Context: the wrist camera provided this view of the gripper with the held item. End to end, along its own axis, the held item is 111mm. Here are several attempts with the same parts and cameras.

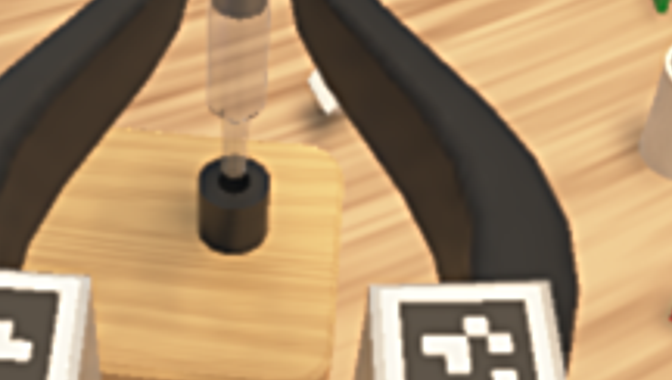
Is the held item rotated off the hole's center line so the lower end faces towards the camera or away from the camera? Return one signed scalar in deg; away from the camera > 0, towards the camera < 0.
0
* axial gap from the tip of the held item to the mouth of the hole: 4 mm

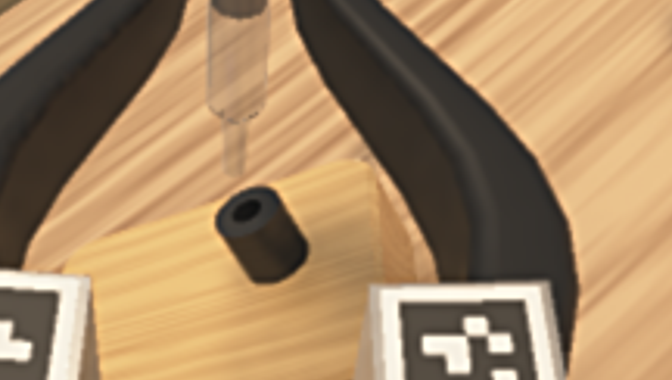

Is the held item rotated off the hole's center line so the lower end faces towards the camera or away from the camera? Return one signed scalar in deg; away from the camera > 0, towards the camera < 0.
19
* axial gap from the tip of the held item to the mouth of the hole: 10 mm

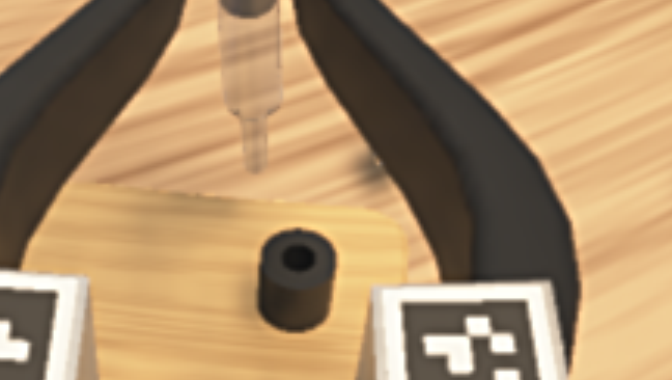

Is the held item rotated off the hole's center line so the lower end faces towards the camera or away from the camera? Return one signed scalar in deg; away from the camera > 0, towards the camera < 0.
0
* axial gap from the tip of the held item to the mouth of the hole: 3 mm

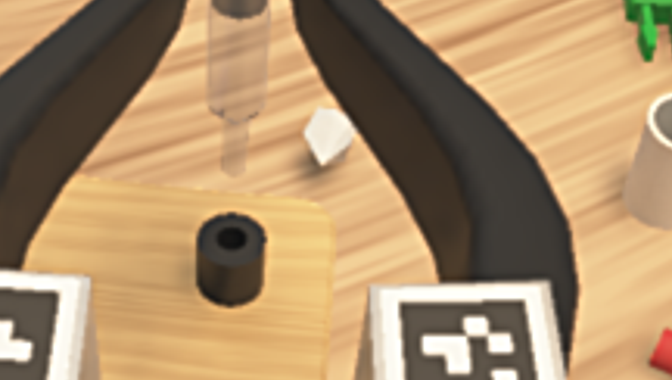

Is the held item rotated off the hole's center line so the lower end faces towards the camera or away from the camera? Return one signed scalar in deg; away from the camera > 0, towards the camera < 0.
0
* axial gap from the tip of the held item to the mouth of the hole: 20 mm

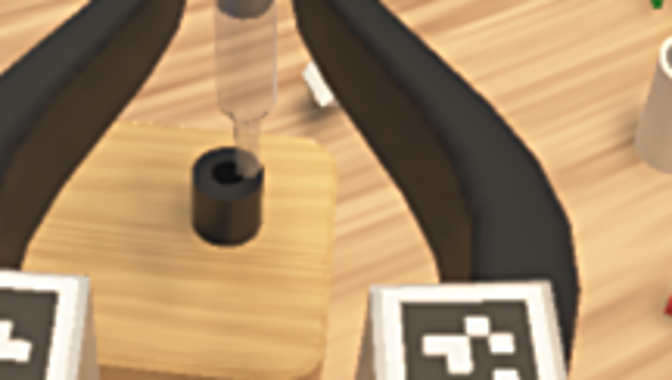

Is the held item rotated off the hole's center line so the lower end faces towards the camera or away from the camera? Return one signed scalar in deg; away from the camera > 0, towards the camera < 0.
0
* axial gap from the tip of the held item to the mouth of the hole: 3 mm

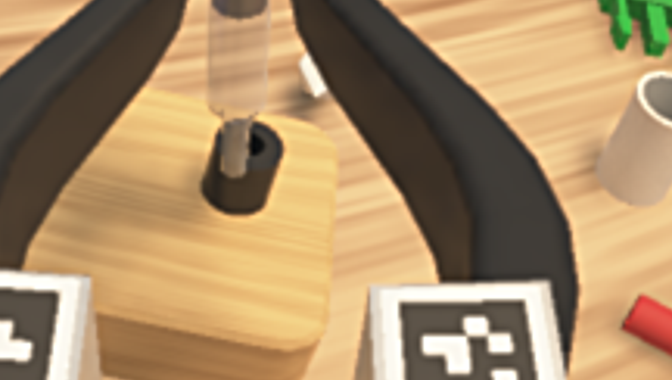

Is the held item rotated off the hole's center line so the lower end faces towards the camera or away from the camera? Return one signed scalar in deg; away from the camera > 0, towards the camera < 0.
3
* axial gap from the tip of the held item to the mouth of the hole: 3 mm
